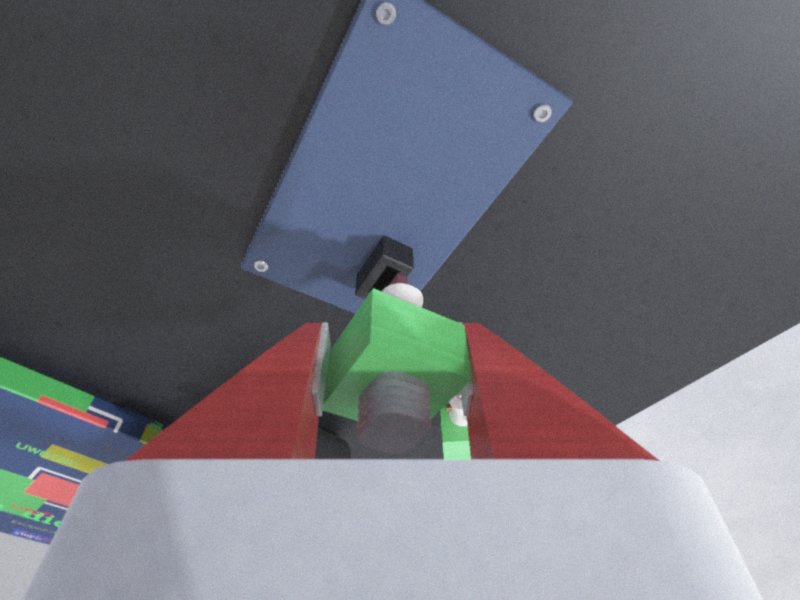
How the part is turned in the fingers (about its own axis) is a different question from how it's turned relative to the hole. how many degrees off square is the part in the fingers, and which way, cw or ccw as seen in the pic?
28° cw
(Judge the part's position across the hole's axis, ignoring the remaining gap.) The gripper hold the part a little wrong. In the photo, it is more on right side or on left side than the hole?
Right side
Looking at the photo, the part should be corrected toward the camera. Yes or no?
No
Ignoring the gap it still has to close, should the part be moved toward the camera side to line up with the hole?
No
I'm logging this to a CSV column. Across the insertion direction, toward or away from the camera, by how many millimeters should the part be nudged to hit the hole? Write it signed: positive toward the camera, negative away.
-4.1
